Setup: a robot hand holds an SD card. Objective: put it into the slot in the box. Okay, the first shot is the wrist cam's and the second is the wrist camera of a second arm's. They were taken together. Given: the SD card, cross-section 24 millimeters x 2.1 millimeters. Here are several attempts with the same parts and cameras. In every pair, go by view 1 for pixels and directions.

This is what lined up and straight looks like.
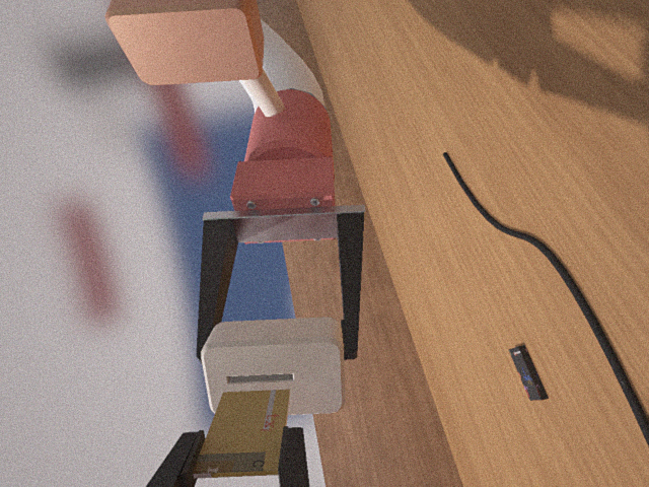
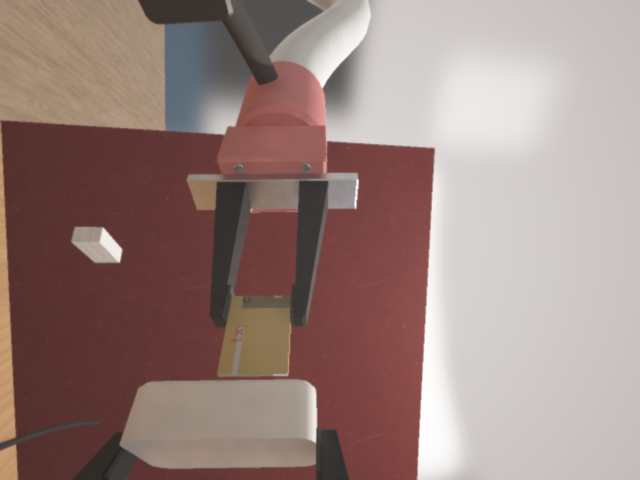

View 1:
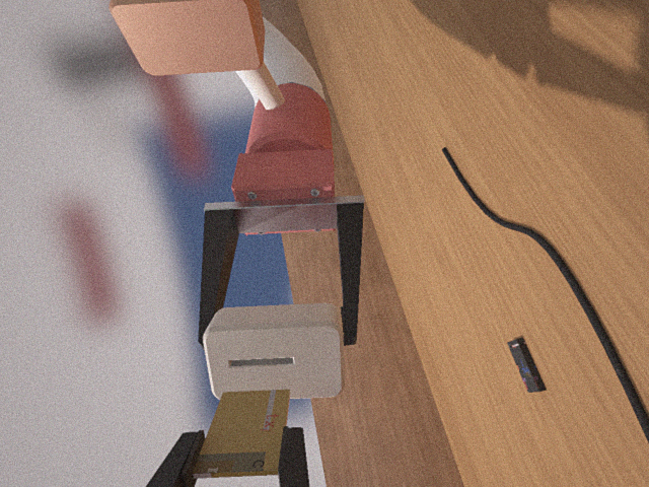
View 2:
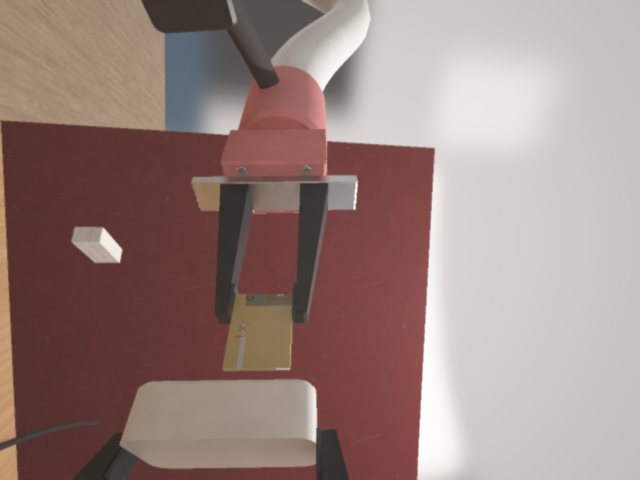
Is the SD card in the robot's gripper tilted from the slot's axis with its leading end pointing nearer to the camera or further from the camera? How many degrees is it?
0 deg

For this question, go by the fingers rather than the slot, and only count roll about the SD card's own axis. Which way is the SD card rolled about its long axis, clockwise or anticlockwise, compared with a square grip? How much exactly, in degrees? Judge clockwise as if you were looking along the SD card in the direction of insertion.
0 deg

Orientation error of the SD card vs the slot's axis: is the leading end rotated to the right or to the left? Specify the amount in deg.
0 deg

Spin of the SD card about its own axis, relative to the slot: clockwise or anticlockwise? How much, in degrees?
0 deg

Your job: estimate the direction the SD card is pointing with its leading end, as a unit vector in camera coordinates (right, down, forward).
[-0.01, -0.30, 0.95]

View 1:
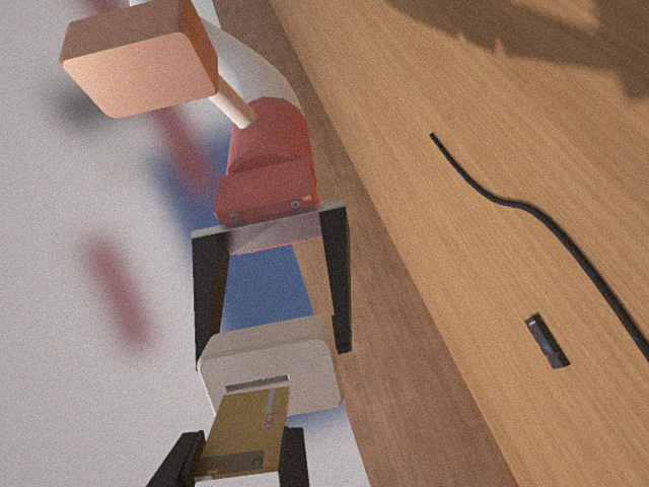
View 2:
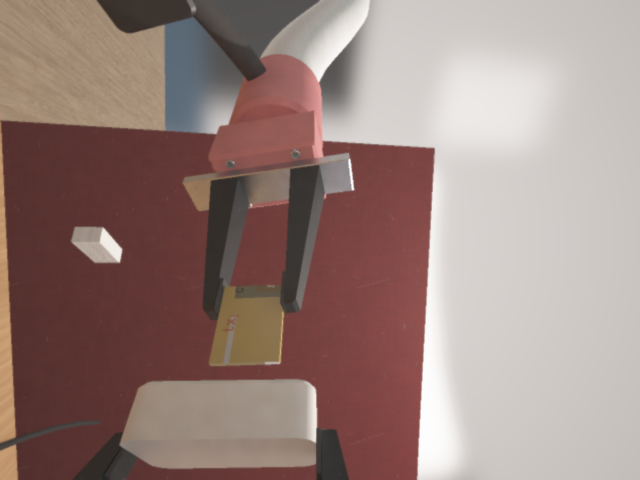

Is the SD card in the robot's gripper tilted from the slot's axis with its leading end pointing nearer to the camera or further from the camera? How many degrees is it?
0 deg

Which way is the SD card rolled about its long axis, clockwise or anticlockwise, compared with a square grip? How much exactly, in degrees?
anticlockwise, 7 deg

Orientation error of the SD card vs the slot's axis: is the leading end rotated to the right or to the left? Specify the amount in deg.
0 deg

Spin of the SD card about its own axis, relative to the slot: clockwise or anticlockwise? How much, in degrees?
clockwise, 3 deg

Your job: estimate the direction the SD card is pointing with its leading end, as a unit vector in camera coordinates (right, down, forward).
[-0.01, -0.30, 0.95]

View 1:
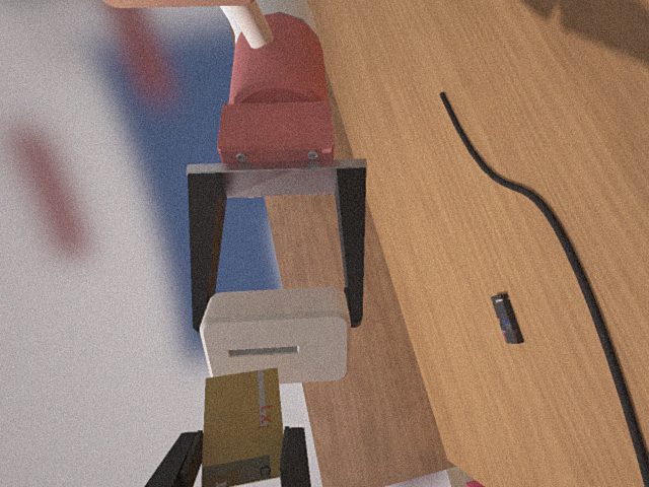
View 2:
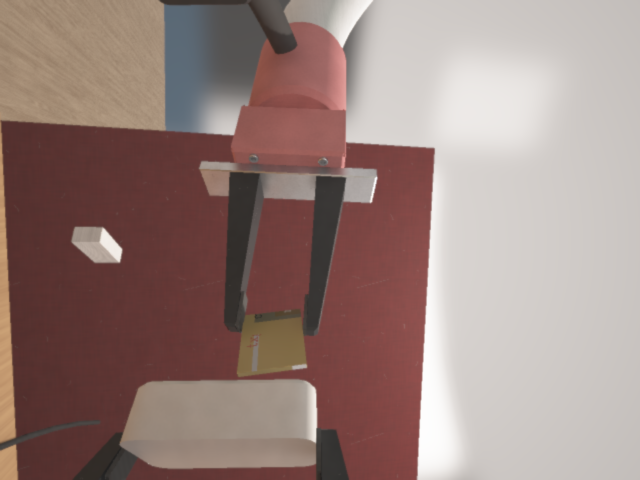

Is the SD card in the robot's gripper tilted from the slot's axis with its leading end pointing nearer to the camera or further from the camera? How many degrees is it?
nearer, 19 deg

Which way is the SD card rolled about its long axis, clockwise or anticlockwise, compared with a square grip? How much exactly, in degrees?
clockwise, 6 deg

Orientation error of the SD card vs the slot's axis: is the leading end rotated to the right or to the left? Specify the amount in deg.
left, 11 deg

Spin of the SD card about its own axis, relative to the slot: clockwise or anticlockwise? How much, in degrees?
clockwise, 2 deg

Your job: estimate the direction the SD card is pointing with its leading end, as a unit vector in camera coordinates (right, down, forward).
[-0.18, -0.75, 0.64]
